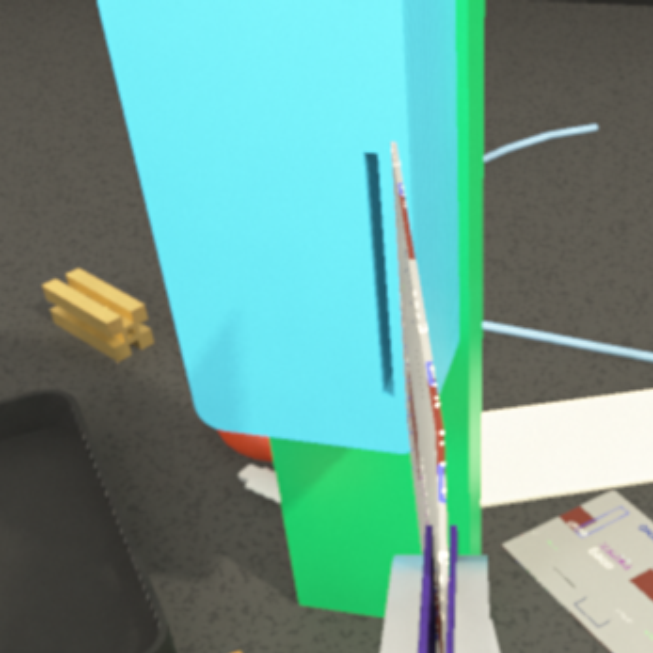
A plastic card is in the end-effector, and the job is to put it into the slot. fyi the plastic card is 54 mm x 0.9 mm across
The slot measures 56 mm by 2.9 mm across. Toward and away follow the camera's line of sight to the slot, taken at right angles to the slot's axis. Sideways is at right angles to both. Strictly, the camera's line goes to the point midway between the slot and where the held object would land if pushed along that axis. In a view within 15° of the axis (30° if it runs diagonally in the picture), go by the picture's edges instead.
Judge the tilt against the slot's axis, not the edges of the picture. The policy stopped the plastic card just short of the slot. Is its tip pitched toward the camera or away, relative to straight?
Its tip is pitched away from the camera.
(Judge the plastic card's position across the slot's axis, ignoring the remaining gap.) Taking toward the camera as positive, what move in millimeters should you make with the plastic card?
-16.5 mm
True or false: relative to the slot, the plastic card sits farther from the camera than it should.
False
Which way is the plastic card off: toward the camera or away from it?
Toward the camera, 16.5 mm.
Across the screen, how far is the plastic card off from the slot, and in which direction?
4.3 mm to the right
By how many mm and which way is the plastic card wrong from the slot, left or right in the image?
4.3 mm right
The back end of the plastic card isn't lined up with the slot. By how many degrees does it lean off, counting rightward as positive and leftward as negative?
+14°
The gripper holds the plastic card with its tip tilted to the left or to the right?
The tip is tilted to the left.
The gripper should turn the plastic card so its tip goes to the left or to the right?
So the tip goes to the right.
